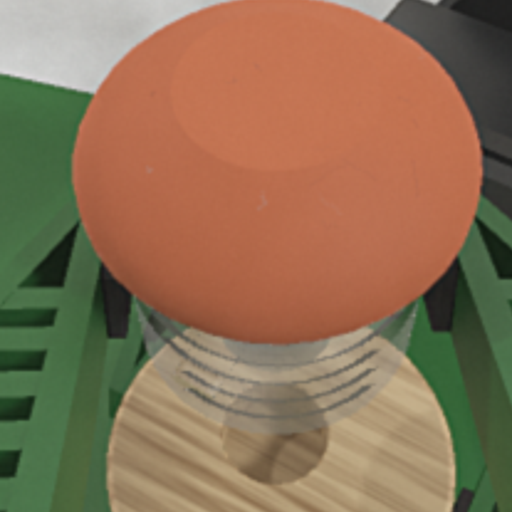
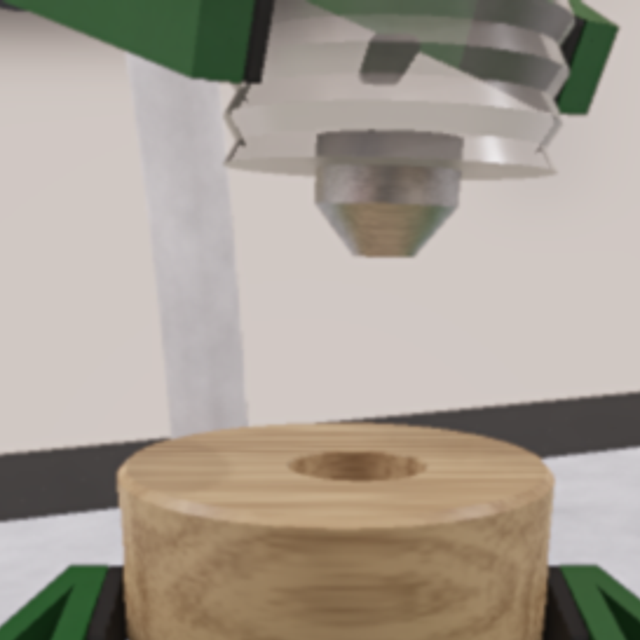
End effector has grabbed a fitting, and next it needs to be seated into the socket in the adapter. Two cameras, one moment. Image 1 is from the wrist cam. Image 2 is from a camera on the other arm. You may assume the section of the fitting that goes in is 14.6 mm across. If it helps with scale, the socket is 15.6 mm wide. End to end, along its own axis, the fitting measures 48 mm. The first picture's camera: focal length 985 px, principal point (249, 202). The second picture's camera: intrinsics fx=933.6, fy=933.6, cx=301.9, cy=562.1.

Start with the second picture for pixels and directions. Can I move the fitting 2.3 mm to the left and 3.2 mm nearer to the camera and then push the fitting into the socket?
No. That move goes the wrong way. Move the fitting 2.3 mm to the left and 3.2 mm further from the camera. Then slide it straight in.
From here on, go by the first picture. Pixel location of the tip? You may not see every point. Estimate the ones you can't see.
(276, 337)
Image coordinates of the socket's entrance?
(274, 431)
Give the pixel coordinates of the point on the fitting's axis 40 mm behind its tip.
(276, 142)
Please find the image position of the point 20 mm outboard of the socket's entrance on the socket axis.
(277, 374)
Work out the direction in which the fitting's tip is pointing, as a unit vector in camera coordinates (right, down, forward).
[0.02, 0.58, 0.81]
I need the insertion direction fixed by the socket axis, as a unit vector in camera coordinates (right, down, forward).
[0.00, 0.56, 0.83]
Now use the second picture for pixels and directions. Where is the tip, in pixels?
(383, 257)
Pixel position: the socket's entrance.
(357, 464)
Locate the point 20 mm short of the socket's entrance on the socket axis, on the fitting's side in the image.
(360, 281)
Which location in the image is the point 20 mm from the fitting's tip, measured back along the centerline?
(395, 38)
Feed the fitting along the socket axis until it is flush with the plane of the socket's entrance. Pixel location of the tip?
(377, 471)
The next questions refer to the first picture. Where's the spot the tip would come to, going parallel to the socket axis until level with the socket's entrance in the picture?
(273, 405)
